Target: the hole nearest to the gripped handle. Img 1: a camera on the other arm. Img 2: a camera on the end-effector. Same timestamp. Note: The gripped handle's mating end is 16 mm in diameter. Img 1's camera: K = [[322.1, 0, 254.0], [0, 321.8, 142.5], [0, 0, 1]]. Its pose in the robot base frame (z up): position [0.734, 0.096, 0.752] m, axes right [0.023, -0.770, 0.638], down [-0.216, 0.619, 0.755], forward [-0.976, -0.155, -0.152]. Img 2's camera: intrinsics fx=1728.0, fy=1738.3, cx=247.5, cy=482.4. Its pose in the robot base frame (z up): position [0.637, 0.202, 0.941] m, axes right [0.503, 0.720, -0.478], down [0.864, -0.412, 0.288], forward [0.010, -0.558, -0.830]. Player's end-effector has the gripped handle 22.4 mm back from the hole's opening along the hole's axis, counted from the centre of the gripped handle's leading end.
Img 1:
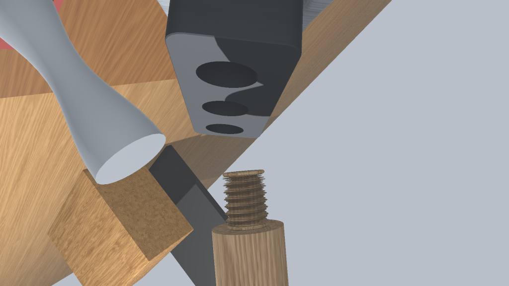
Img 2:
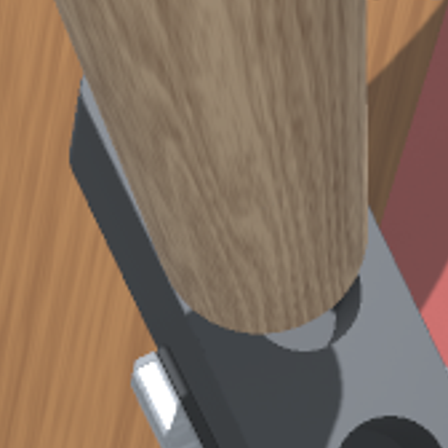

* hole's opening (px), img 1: (225, 109)
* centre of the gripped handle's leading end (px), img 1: (243, 171)
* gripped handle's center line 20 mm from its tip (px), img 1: (247, 226)
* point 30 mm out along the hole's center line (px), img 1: (218, 190)
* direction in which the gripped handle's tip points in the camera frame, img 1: [-0.08, -0.99, 0.06]
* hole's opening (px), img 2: (303, 291)
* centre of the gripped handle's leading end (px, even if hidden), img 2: (270, 271)
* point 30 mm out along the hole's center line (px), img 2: (343, 250)
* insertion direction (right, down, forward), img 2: [-0.14, 0.07, 0.99]
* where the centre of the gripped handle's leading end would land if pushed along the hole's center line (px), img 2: (246, 300)
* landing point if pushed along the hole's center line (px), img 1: (247, 112)
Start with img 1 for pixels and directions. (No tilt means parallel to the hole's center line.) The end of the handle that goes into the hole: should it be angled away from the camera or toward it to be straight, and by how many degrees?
Away from the camera, 9°
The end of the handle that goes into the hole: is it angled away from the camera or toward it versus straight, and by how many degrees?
Toward the camera, 9°
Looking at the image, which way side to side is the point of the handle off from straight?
Left
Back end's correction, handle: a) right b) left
b
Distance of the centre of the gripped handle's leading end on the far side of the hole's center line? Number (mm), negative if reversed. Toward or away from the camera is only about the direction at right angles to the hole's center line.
+2.5
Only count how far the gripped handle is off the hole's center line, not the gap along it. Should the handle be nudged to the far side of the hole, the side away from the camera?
No
